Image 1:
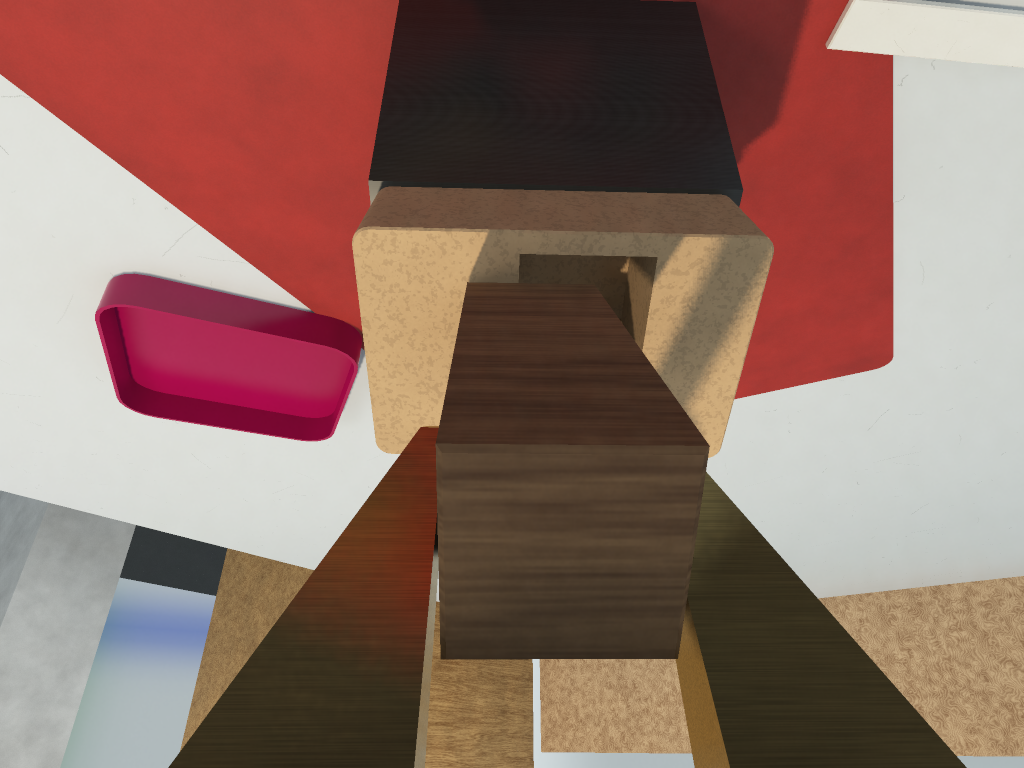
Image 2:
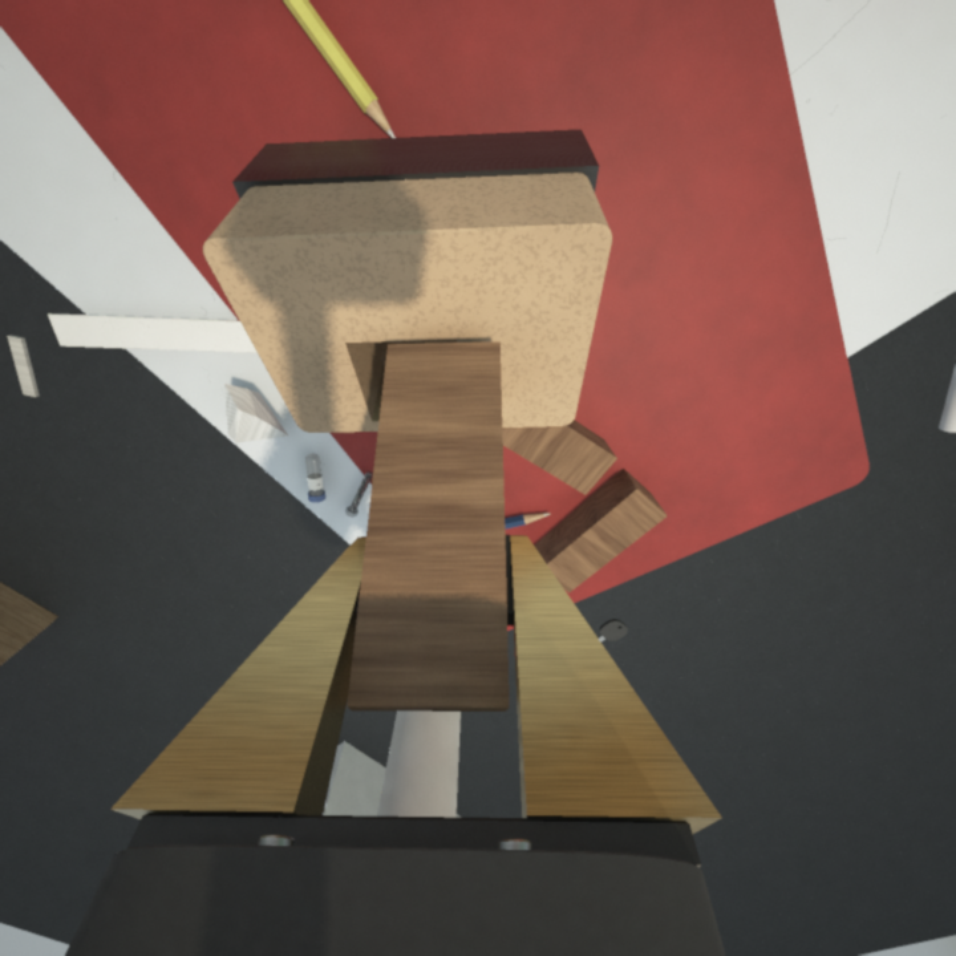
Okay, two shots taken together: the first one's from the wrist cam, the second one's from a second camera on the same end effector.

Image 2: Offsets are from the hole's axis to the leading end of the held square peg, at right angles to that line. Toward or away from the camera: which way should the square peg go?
Away from the camera

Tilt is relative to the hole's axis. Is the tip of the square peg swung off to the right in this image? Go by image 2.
No.

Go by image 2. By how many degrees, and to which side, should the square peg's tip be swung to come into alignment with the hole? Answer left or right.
2 degrees, right

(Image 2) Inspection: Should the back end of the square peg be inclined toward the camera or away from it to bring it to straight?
The back end should be inclined 13° toward the camera.

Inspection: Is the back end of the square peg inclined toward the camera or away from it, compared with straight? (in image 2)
The back end is inclined 13° away from the camera.

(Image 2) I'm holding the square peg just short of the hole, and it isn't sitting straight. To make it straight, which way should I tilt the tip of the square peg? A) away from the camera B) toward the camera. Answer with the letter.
A

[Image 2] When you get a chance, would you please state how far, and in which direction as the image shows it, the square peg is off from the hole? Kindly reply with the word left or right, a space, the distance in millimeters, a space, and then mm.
right 13.7 mm

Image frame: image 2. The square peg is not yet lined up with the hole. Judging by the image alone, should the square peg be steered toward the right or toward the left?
Toward the left

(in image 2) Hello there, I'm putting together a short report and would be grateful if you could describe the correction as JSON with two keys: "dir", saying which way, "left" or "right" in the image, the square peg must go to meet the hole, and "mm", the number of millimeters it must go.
{"dir": "left", "mm": 13.7}
